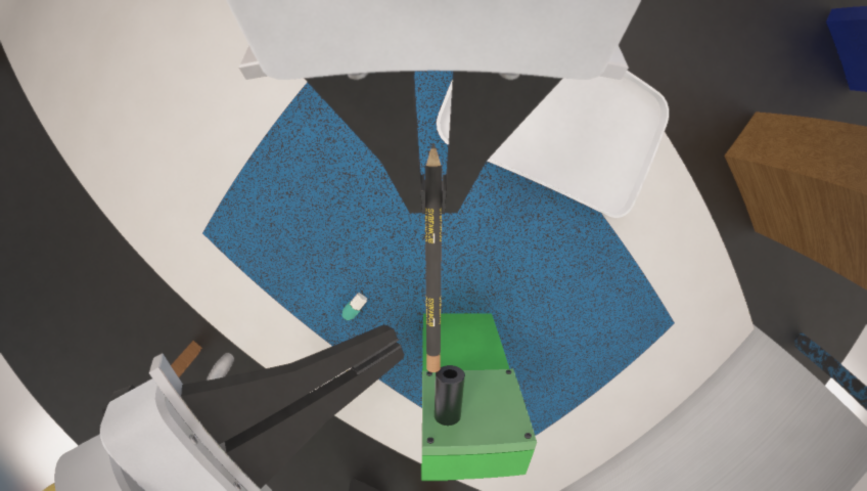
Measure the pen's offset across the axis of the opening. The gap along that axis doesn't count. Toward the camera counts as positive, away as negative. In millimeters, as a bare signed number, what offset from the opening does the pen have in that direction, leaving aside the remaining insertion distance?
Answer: -3.4
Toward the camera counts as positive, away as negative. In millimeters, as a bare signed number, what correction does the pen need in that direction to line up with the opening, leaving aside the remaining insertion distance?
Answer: 3.4
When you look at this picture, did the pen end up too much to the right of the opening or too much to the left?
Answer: left
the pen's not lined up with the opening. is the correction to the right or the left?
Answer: to the right
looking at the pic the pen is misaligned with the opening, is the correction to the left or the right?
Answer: to the right
